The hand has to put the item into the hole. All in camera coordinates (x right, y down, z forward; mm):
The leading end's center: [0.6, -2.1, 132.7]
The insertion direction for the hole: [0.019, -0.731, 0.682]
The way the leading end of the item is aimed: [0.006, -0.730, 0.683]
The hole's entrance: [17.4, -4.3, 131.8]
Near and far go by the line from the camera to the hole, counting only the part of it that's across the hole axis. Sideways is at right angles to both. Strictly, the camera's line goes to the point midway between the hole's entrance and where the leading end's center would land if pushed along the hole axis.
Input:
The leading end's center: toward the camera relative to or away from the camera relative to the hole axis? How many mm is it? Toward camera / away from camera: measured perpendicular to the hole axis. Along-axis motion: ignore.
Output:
Away, 0.9 mm
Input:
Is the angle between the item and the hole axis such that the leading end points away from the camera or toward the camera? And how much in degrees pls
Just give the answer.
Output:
0°
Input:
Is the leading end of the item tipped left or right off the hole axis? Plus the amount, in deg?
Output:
Left, 1°
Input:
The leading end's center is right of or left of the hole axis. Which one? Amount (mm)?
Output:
Left, 16.8 mm
